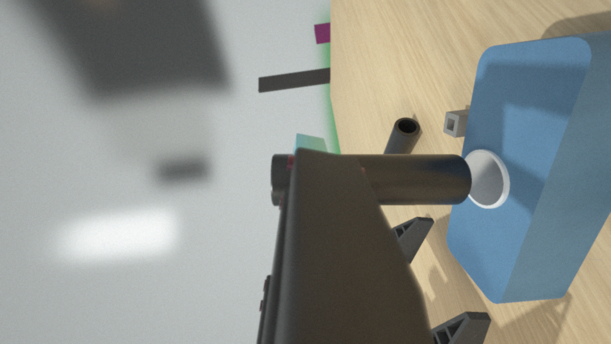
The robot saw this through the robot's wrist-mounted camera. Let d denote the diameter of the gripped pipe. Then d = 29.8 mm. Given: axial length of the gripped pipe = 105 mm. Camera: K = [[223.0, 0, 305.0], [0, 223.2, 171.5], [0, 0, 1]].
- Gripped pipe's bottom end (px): (452, 179)
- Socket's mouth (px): (481, 178)
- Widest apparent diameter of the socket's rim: 54 px
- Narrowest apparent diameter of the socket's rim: 39 px
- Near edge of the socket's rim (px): (502, 176)
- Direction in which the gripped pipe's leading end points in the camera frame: [1.00, 0.00, 0.04]
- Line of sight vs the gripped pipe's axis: 54 degrees
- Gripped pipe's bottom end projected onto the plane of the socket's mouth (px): (478, 176)

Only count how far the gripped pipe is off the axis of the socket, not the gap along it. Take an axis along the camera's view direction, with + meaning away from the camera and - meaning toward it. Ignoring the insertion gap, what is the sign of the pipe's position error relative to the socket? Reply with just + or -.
+

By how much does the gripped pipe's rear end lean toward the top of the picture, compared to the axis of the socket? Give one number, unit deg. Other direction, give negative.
6

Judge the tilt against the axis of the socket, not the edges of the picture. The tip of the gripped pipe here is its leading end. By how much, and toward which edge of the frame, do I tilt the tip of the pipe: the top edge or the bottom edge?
6° toward the top edge

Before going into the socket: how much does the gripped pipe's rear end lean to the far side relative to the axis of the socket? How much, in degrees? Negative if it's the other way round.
-6

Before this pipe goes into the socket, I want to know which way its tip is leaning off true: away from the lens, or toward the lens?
Away from the lens
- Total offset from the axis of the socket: 2.3 mm
